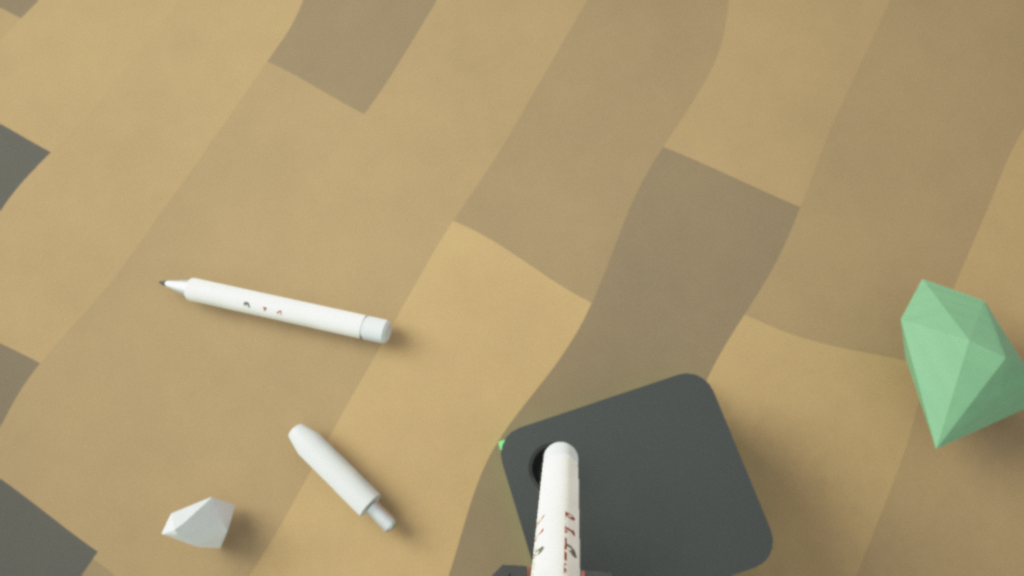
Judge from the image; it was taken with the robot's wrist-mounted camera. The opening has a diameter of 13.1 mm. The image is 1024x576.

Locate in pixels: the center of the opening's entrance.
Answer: (553, 468)
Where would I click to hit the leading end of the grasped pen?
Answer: (561, 457)
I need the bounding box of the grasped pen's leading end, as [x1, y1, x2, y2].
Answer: [548, 444, 573, 469]
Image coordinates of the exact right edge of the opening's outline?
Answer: (575, 467)
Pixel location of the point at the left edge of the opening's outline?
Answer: (531, 468)
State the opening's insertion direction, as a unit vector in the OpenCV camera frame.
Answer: [0.10, 0.30, 0.95]
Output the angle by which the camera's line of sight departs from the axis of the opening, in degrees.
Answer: 5
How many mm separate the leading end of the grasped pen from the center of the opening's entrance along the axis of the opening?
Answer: Unclear from nearly end-on: probably 11 to 34 mm. A look from the side would help.
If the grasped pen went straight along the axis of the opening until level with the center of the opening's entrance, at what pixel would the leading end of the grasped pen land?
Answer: (565, 464)
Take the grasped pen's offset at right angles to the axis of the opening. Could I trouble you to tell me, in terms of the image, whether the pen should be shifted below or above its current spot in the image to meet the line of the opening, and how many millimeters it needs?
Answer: Below, 0.9 mm
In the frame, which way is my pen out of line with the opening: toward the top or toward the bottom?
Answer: top
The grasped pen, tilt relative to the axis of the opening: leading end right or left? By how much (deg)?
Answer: 1 deg left
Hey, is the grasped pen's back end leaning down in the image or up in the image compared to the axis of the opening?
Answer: Down
